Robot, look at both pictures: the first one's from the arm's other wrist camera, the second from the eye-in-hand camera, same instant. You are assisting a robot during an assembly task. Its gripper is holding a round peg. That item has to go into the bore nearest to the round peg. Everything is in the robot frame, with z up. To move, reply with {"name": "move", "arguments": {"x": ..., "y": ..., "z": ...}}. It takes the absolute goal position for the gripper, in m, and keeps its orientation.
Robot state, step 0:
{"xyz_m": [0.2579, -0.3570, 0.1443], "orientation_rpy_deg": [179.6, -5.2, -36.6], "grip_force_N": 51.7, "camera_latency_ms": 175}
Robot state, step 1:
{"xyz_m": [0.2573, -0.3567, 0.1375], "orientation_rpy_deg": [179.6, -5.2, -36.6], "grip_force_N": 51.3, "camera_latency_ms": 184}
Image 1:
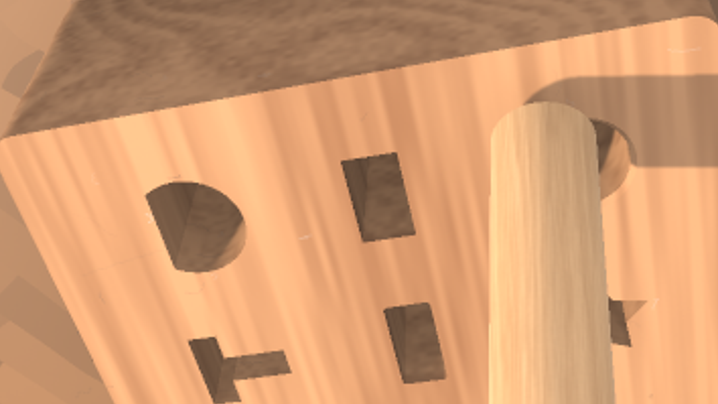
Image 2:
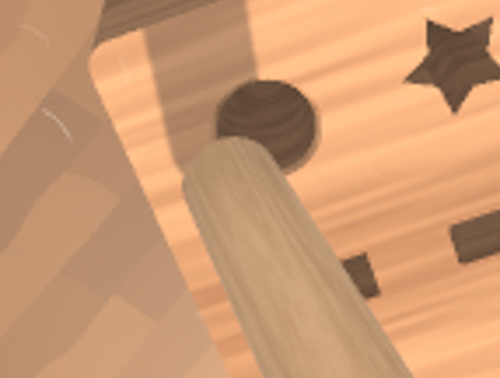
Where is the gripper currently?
[0.2573, -0.3567, 0.1375]
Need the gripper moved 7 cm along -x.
{"name": "move", "arguments": {"x": 0.1873, "y": -0.3567, "z": 0.1375}}
